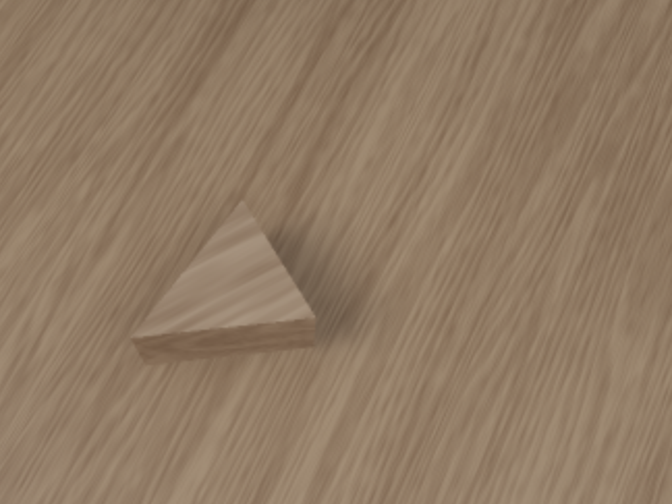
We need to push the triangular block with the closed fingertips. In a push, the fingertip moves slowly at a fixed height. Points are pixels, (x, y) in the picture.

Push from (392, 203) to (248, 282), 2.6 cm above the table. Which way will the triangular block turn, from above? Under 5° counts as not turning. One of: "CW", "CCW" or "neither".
neither
